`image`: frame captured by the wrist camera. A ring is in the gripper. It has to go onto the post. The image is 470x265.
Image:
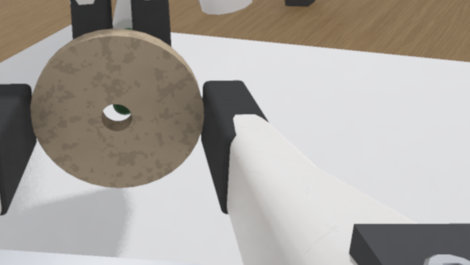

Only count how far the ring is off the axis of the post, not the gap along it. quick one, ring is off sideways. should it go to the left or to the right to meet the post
to the right

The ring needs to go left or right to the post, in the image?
Right

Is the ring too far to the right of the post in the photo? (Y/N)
N

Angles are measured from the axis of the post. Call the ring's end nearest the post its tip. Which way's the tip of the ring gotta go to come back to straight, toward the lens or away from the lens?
Away
